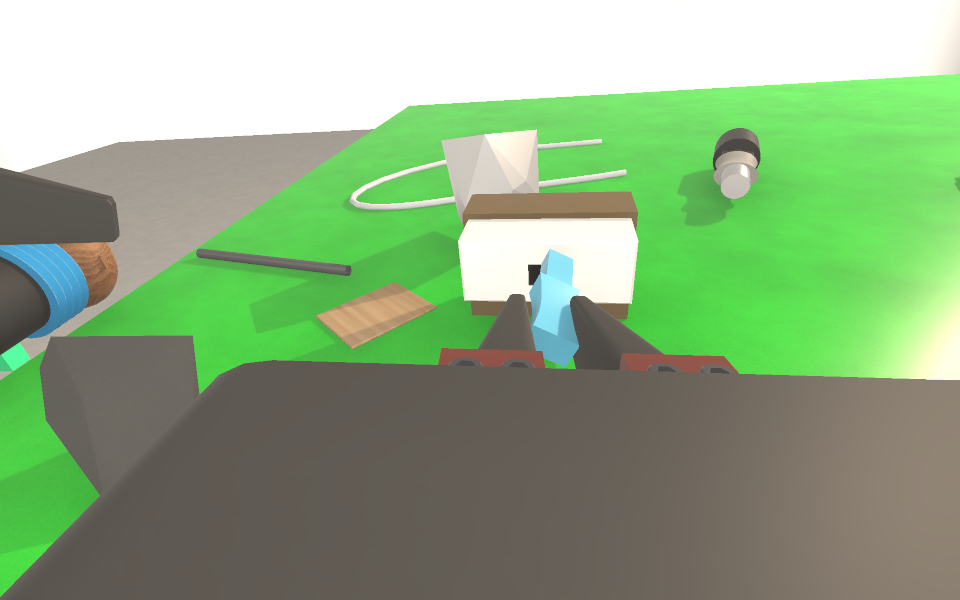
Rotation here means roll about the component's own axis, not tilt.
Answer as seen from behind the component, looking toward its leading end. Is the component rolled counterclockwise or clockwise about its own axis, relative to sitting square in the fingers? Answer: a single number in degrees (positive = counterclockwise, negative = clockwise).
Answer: -21

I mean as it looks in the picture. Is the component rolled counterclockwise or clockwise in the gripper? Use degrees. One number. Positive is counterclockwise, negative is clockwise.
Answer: -21
